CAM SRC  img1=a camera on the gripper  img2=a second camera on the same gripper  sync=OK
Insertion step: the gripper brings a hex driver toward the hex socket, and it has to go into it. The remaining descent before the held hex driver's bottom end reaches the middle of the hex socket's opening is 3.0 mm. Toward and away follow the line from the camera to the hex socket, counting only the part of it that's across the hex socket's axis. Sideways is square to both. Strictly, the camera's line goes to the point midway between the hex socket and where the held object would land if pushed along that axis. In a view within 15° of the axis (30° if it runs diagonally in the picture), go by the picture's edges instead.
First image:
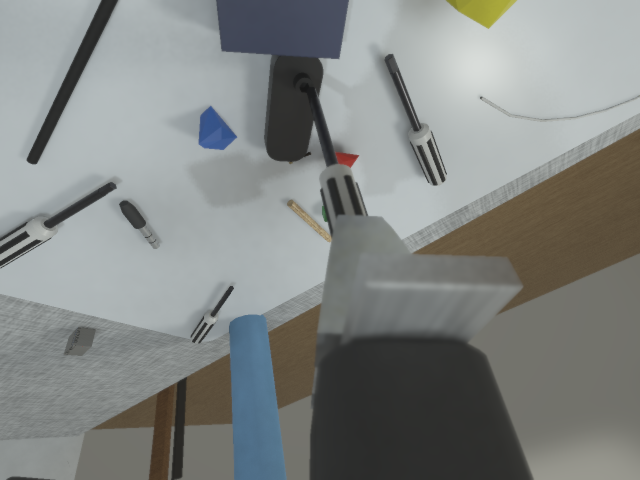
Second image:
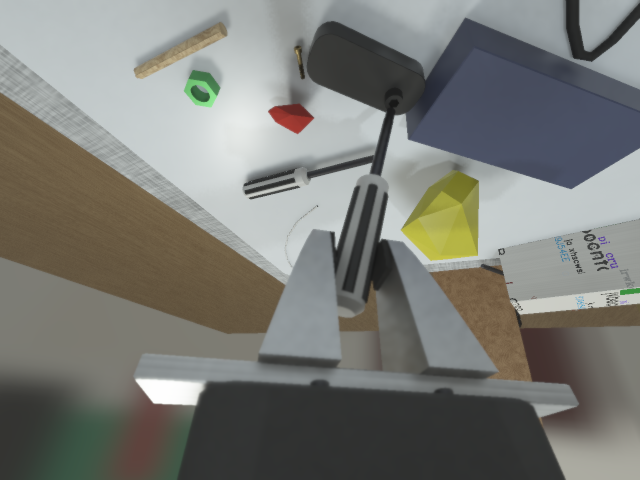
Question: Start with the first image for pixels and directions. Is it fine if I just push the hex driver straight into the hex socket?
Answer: No. Tilt the hex driver's back end 7° right and 9° towards the camera, pivoting on its tip. Turn it 10° clockwise, as seen from its back end. Move the hex driver 2.7 mm left and 2.2 mm towards the camera. Then push it straight in.
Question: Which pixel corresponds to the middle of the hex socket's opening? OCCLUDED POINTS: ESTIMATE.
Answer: (304,87)
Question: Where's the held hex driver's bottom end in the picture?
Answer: (311,90)
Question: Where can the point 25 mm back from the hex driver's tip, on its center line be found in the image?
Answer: (319,119)
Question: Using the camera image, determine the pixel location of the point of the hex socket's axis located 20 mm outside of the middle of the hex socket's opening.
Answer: (311,103)
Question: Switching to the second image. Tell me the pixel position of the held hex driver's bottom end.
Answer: (390,111)
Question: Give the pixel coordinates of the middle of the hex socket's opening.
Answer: (393,103)
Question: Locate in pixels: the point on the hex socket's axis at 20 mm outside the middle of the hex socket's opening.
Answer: (395,125)
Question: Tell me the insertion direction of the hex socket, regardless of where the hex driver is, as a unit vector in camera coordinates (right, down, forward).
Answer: [0.09, -0.87, 0.49]
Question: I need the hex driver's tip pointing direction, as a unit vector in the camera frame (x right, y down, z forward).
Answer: [0.27, -0.80, 0.53]
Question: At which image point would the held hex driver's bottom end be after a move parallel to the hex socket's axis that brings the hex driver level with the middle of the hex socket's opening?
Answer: (390,108)
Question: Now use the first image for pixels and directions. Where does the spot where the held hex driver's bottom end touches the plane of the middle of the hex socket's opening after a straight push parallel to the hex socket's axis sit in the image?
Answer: (310,88)
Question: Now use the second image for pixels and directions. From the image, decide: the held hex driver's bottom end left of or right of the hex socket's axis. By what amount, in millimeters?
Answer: 2.1 mm left
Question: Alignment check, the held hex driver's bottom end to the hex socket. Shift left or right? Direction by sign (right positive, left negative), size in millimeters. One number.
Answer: +2.1
